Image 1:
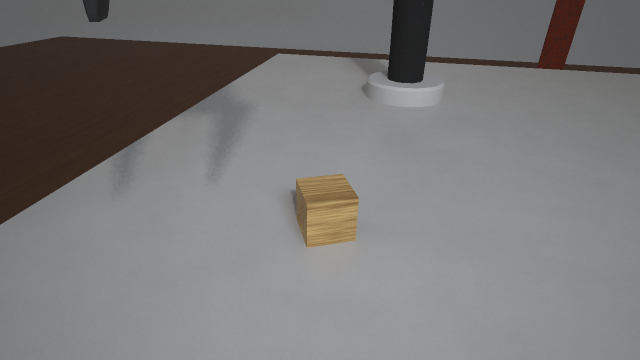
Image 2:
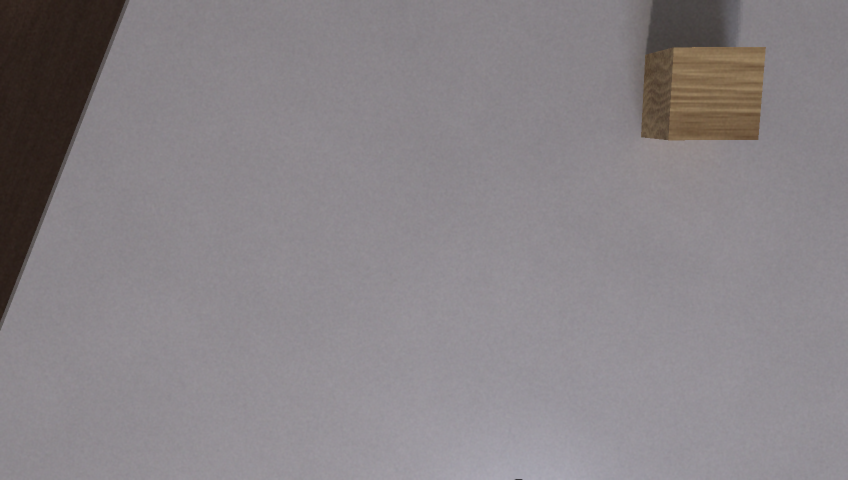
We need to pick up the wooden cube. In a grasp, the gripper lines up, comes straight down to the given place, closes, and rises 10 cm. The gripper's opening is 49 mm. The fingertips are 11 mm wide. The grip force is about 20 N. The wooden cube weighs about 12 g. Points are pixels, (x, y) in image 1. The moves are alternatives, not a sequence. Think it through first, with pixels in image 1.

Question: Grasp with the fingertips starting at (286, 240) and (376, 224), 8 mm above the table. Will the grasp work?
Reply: Way in: clear.
The fingers overlap it by 19 mm from their tips.
Width at the pads: 26 mm
Once gripped, the pads press on it head-on.
Weight: about 12 g
Center of mass: (325, 209), 13 mm horizontally from the middle of where it's gripped
The pads can hold that.
Answer: Yes

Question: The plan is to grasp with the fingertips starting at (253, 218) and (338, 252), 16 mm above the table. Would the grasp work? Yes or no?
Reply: Way in: clear.
Between the pads: nothing. They close 6 mm to the side of it.
Answer: No

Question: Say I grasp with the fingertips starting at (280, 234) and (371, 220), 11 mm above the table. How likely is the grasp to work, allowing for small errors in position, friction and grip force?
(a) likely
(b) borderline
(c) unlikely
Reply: Way in: clear.
The fingers overlap it by 16 mm from their tips.
Width at the pads: 26 mm
Once gripped, the pads press on it head-on.
Weight: about 12 g
Center of mass: (325, 209), 12 mm horizontally from the middle of where it's gripped
The pads can hold that.
Answer: a
